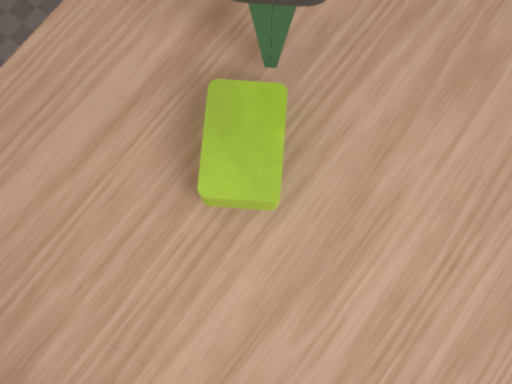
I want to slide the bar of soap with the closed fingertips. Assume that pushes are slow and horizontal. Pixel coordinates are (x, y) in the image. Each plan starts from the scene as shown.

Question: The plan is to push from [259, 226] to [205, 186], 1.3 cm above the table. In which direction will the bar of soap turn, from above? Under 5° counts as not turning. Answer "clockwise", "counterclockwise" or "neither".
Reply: clockwise

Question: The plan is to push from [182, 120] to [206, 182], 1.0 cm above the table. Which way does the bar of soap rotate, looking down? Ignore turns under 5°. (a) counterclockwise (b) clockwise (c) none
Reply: a

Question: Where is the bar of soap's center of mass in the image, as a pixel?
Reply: [243, 144]

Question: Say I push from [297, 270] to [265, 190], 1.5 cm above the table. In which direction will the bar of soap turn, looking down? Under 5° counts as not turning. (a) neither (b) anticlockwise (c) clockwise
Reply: a

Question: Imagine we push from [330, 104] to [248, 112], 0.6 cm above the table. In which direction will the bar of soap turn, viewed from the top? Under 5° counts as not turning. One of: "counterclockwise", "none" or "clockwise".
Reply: counterclockwise

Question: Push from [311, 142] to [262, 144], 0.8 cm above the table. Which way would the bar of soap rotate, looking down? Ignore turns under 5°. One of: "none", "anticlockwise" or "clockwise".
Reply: none

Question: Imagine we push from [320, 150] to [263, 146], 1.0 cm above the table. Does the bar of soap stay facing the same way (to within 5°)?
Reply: Yes.

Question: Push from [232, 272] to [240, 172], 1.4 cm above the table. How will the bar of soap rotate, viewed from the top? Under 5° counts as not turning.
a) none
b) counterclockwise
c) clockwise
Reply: a

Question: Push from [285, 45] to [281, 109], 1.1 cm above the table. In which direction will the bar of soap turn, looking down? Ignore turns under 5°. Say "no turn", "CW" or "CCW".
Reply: CW

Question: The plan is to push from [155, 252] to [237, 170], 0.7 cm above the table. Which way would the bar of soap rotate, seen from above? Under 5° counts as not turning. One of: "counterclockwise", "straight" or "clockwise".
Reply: counterclockwise

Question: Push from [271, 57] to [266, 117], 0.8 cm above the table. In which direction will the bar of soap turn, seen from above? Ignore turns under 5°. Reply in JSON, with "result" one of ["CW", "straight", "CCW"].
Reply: {"result": "CW"}

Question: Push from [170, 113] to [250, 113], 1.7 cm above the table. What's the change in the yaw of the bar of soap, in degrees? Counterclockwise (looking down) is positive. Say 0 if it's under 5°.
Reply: -28

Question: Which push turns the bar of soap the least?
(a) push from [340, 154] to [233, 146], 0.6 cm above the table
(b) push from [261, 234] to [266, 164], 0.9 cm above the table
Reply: (a)
